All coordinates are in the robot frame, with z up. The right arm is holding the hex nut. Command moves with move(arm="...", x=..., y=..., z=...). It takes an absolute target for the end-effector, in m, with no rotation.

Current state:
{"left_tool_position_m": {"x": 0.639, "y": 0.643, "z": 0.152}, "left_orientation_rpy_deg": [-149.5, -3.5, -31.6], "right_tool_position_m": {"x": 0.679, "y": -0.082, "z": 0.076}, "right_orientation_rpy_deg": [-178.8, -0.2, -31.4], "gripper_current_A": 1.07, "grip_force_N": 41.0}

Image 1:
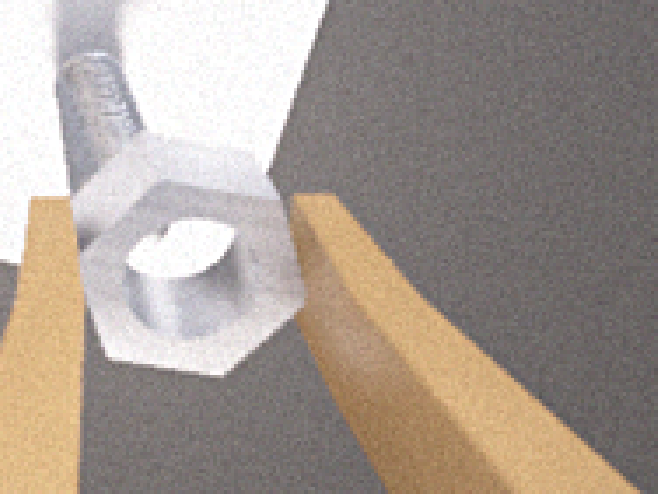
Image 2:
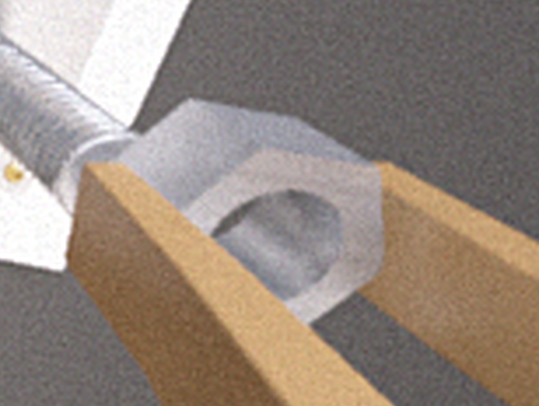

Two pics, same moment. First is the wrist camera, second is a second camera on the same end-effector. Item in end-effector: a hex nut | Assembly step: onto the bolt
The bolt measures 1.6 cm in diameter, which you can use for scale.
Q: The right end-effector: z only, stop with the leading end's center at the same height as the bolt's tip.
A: move(arm="right", x=0.679, y=-0.082, z=0.066)
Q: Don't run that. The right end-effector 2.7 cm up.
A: move(arm="right", x=0.679, y=-0.082, z=0.103)
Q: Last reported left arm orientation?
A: [-149.5, -3.5, -31.6]
